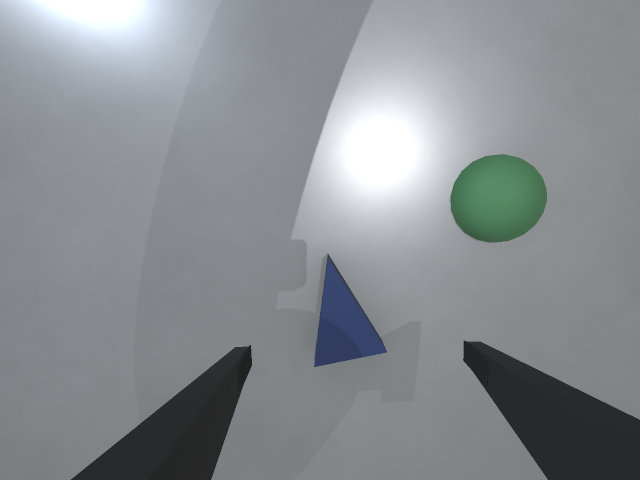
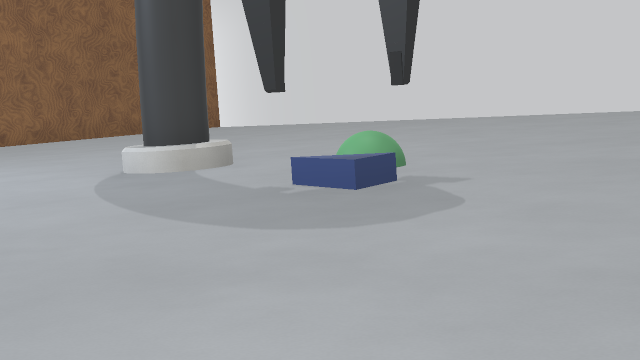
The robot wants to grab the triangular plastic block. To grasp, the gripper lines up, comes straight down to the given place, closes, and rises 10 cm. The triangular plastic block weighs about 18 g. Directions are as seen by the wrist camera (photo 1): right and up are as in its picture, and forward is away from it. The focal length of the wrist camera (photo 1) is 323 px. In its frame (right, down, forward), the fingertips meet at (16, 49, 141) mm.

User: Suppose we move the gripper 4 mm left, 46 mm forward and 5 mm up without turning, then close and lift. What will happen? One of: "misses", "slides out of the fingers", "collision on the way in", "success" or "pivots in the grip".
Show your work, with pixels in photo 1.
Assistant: Open fingertips: (261, 318) and (420, 315)
Their height above the table: 8 mm
Way in: clear.
The fingers overlap it by 8 mm from their tips.
Width at the pads: 29 mm
Once gripped, the pads press on it about 20° from head-on.
Weight: about 18 g
Center of mass: (342, 321), 2 mm horizontally from the middle of where it's gripped
The pads can hold that.
Answer: success
